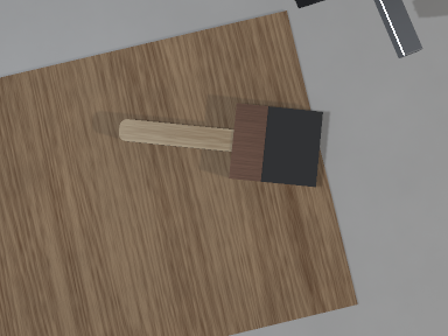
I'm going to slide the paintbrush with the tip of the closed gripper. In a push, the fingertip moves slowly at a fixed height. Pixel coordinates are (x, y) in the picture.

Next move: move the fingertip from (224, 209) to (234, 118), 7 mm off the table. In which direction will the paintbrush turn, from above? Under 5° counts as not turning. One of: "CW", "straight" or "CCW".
CW
